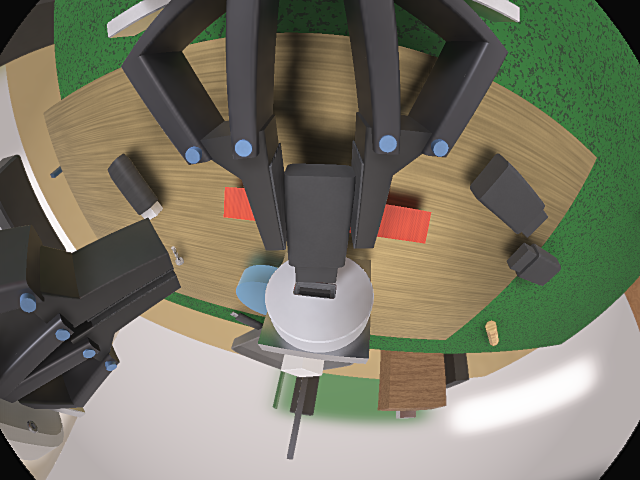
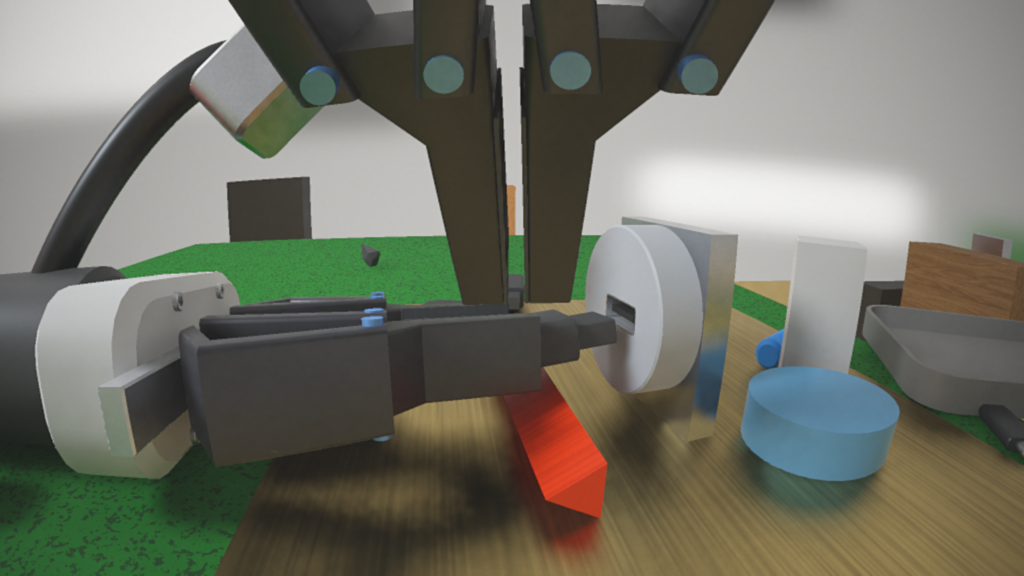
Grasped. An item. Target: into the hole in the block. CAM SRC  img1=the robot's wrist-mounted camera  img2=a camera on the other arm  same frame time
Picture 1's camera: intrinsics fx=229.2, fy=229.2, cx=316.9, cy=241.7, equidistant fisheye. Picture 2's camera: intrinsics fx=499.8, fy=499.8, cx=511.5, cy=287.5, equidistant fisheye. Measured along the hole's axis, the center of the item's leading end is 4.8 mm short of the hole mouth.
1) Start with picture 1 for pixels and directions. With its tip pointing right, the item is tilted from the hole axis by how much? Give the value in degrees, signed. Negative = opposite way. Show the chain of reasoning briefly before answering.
Tip at [315, 277]
50 mm back along its center line: [319, 173]
If it were straight, that would be at [310, 180]
The difference has a component of 10.4 px right
At about 3.09 px/mm, that's 10.4 / 3.09 = 3.4 mm
Its tail end leans asin(3.4 / 50) = 4° that way, so its tip points left
=> -4

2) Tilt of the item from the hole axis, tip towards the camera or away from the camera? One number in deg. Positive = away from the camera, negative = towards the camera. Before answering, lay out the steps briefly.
If it were straight, the item would be seen about 37° from end-on
It's seen about 43° from end-on
Its tail end leans 43 - 37 = 6° away from the camera, so its tip points towards the camera
=> -6

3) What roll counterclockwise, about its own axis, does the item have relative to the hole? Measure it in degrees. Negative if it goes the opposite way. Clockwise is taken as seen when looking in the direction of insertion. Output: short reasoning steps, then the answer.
Across its tip, its midline runs from [296, 276] to [335, 277]
Matched to the hole, that would run from [296, 274] to [335, 279]
So it's rolled about 8° counterclockwise
=> 8

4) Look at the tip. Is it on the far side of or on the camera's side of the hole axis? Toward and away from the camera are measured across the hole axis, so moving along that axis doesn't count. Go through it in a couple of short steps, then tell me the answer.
Picture 1: tip at [315, 277], hole at [314, 289]
Picture 2: tip at [604, 326], hole at [619, 313]
Let g be the gap along the axis, d the offset away from picture 1's camera, and s the offset to the right in picture 1
s ≈ 0.9 mm
In picture 1 it looks 5.6 mm out along the axis: 0.56 g + 0.83 d - 0.01 s = 5.6
In picture 2 it looks 4.8 mm out along the axis: 0.9 g + 0.04 d + 0.44 s = 4.8
Solving: g = 4.7 mm, d = 3.6 mm
=> far side
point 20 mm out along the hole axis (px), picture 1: [312, 261]
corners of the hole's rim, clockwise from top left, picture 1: [296, 280], [336, 284], [334, 298], [293, 293]
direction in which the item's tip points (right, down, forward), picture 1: [-0.03, 0.78, 0.62]
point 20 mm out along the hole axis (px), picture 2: [557, 318]
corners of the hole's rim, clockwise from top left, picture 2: [607, 293], [635, 309], [633, 335], [606, 317]
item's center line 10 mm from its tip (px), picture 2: [573, 331]
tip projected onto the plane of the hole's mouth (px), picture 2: [619, 324]
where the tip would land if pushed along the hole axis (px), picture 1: [316, 283]
